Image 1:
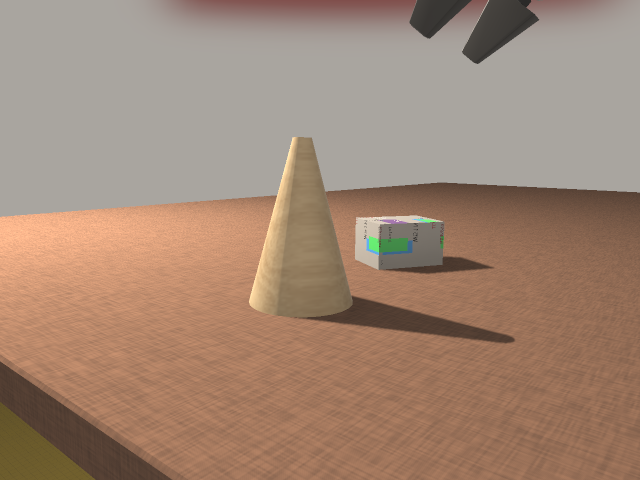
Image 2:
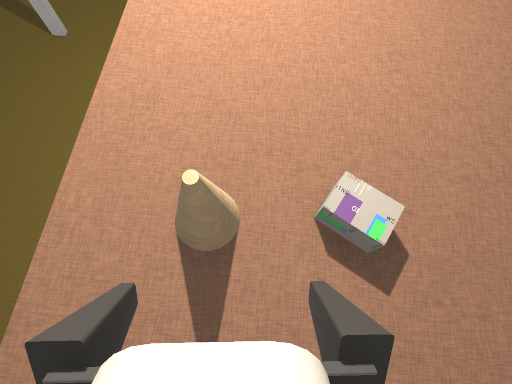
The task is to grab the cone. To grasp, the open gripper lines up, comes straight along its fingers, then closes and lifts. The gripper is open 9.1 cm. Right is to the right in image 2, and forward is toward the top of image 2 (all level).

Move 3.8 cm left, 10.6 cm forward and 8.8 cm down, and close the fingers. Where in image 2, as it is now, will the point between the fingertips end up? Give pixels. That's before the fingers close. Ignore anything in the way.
[193, 176]

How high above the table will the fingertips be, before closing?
9.7 cm

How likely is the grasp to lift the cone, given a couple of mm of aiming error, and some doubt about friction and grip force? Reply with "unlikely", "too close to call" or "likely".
likely
